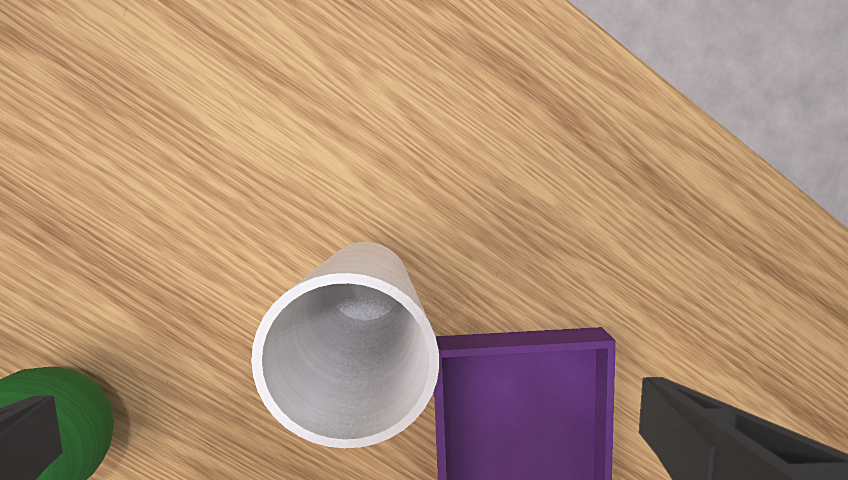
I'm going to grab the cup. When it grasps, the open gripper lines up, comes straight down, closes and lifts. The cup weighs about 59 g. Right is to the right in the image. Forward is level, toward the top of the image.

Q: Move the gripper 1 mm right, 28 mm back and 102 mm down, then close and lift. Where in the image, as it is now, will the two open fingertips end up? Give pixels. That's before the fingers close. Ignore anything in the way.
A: (237, 350) and (523, 342)

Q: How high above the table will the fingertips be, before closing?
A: 84 mm

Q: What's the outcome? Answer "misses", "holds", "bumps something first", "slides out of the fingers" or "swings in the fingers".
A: holds
